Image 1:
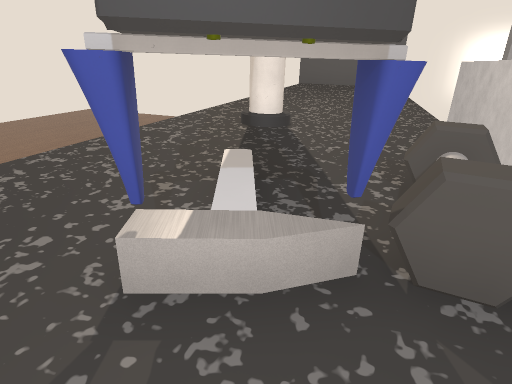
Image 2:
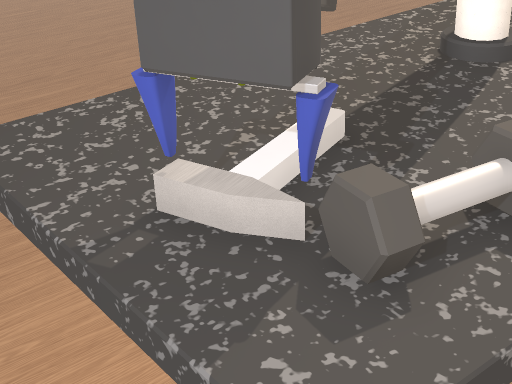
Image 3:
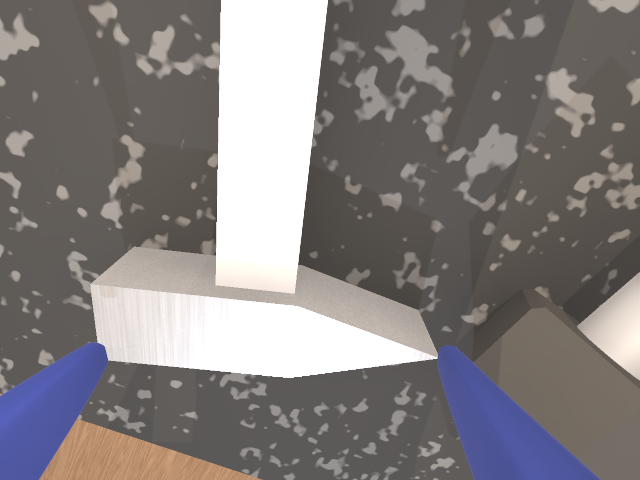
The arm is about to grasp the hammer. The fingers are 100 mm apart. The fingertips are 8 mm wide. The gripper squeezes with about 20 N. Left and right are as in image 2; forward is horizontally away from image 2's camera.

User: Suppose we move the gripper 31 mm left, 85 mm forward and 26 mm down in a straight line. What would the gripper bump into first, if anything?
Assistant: The hammer
